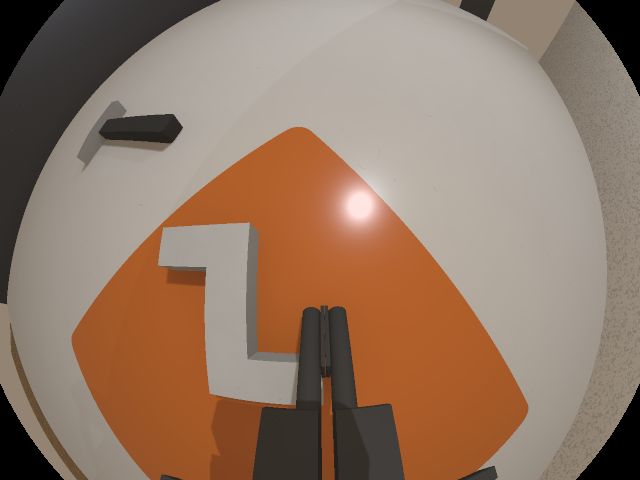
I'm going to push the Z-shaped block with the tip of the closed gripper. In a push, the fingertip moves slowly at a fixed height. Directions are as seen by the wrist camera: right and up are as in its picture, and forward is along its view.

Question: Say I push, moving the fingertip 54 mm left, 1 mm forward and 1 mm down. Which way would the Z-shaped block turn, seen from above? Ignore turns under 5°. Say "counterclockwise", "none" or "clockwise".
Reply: none

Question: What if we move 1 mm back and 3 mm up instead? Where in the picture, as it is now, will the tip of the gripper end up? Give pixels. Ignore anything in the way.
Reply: [324, 307]
